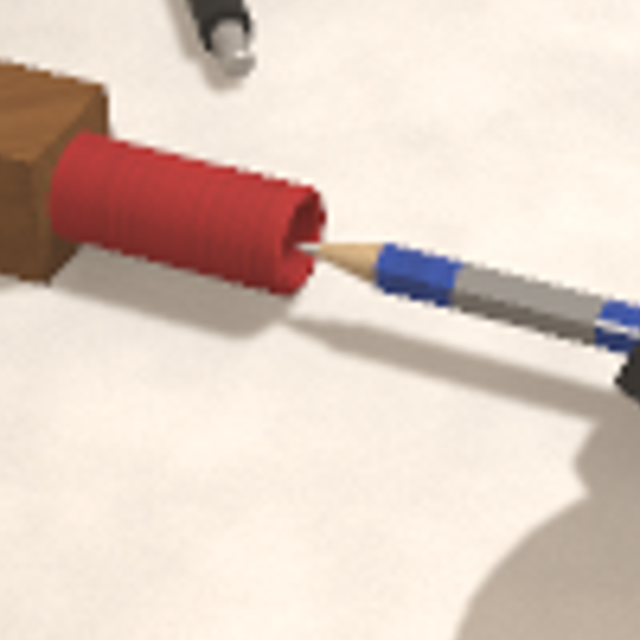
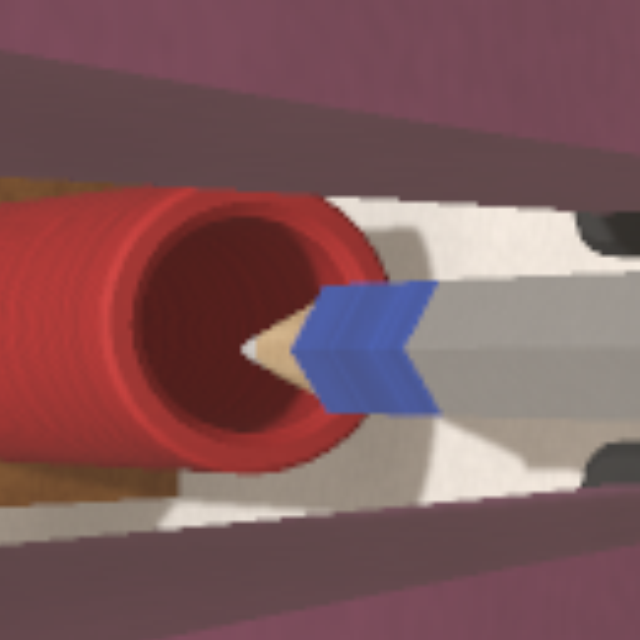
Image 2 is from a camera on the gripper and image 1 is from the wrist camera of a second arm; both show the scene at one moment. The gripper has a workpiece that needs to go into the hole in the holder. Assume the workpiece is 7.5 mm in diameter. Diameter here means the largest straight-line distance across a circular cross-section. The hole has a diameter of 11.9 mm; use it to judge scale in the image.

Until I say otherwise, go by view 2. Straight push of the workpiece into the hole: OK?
Yes. It's lined up and straight, so guide it straight in.
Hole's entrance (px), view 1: (302, 243)
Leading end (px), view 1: (299, 245)
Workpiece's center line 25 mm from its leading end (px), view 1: (459, 286)
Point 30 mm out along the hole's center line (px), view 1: (495, 292)
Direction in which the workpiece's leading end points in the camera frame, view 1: [-0.90, -0.24, 0.35]
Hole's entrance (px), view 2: (257, 324)
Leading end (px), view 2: (248, 349)
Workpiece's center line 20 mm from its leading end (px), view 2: (426, 348)
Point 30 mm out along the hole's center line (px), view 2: (540, 315)
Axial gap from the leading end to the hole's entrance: 0 mm
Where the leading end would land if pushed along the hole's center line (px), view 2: (247, 349)
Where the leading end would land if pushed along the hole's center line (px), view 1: (298, 244)
